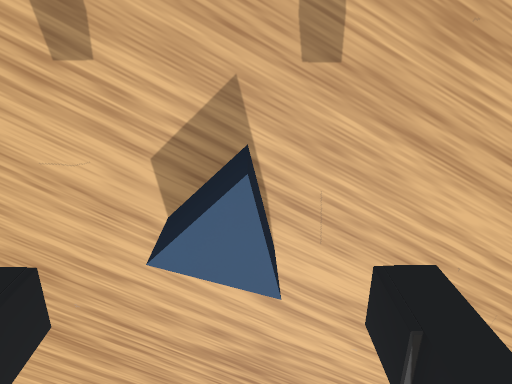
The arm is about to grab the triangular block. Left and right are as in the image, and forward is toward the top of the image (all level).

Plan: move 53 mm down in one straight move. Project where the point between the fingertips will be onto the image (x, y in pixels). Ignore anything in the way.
(222, 210)

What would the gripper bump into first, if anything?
Nothing
